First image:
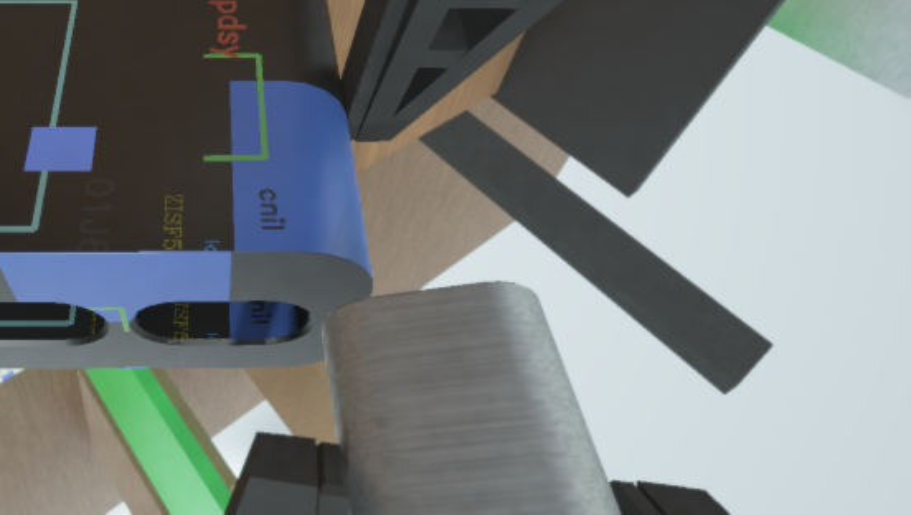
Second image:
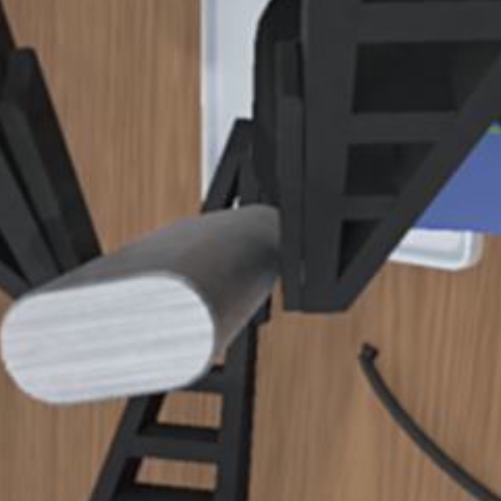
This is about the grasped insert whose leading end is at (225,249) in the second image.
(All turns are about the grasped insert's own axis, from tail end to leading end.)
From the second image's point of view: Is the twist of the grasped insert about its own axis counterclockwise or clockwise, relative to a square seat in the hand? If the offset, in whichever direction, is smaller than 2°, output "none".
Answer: Counterclockwise

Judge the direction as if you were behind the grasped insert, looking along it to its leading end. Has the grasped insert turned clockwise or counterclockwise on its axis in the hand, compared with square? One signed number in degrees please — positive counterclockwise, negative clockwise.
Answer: 10

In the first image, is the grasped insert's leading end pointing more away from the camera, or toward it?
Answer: Away

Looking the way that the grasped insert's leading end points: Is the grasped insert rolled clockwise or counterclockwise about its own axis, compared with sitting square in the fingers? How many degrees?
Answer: 10° counterclockwise

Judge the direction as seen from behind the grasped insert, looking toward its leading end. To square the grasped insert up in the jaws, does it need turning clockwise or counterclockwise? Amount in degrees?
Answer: 10° clockwise
